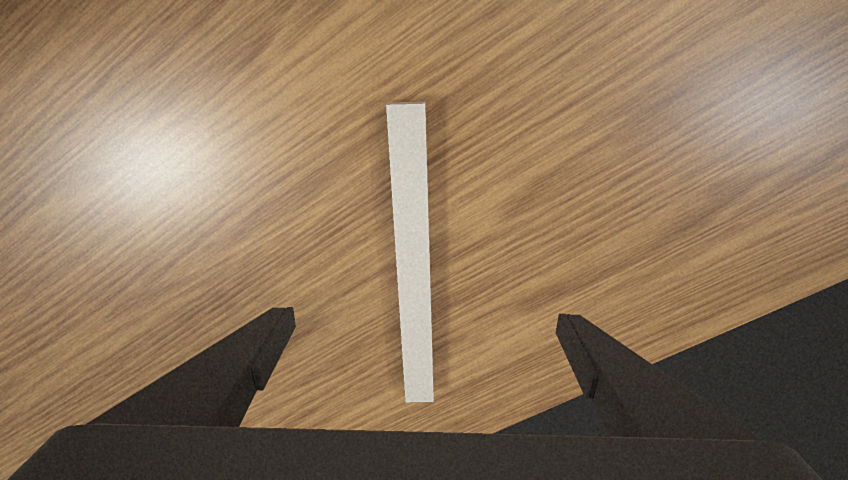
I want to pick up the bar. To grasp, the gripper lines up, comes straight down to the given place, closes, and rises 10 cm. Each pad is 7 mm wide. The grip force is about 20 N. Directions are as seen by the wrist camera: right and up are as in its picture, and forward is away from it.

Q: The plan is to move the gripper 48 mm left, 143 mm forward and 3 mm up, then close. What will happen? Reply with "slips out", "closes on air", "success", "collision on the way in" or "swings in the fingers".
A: collision on the way in

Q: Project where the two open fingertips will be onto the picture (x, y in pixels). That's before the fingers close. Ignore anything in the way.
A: [291, 270] and [408, 272]

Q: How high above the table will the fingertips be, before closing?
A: 4 mm

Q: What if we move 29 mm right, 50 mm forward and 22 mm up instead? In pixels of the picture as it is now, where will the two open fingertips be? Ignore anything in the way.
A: [404, 239] and [586, 243]

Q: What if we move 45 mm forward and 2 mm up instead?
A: [331, 290] and [519, 295]

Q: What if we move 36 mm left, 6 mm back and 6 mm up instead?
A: [157, 297] and [432, 303]

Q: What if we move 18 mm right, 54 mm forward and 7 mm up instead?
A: [377, 275] and [556, 279]
